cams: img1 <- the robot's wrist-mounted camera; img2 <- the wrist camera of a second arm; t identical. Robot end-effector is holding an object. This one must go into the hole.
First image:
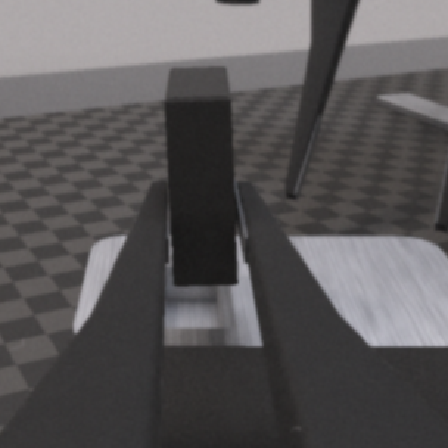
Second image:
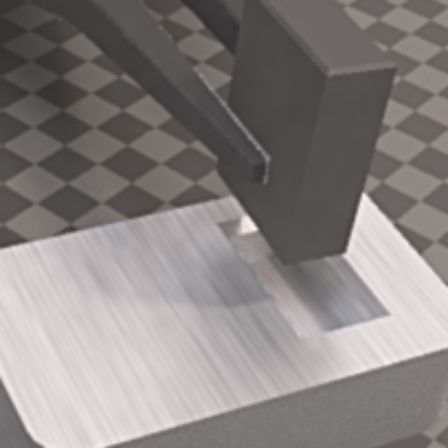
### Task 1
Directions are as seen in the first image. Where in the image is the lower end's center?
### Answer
[205, 256]
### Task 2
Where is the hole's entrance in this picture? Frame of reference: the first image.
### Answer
[188, 287]
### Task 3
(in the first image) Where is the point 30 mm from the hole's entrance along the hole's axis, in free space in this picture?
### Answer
[189, 142]
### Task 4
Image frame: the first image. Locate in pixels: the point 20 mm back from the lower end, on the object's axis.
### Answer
[201, 156]
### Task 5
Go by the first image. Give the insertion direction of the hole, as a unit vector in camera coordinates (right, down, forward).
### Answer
[0.00, 0.99, 0.14]
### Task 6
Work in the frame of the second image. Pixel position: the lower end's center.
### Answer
[278, 214]
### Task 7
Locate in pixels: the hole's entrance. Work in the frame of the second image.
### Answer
[301, 267]
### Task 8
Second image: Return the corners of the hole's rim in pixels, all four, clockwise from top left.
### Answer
[231, 227], [296, 212], [375, 310], [306, 329]
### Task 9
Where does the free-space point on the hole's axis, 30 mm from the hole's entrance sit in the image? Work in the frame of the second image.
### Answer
[330, 116]
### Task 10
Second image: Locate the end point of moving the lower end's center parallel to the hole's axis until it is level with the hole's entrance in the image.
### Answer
[271, 254]
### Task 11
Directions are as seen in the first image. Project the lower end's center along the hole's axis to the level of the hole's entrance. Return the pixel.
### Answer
[205, 298]
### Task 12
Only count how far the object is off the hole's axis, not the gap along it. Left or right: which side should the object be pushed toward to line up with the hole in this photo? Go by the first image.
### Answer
left
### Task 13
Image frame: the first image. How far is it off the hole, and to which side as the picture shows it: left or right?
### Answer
3.4 mm to the right
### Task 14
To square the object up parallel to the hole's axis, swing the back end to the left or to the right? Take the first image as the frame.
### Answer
Right
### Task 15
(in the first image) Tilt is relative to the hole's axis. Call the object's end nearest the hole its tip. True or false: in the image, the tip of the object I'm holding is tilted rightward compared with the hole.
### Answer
True
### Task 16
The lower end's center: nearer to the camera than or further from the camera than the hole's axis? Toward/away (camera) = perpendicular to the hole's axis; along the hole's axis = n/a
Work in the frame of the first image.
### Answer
Nearer
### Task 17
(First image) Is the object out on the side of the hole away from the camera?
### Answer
No
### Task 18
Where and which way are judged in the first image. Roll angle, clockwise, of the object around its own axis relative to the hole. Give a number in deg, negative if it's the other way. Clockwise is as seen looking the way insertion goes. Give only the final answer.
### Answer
2
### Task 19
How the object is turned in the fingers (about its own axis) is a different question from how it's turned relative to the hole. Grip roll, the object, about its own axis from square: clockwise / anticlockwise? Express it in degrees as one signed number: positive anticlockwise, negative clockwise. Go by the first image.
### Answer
-2
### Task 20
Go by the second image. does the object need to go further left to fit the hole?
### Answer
no
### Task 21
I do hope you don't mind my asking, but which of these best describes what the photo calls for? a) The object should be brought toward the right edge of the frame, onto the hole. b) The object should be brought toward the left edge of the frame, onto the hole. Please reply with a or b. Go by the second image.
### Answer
a
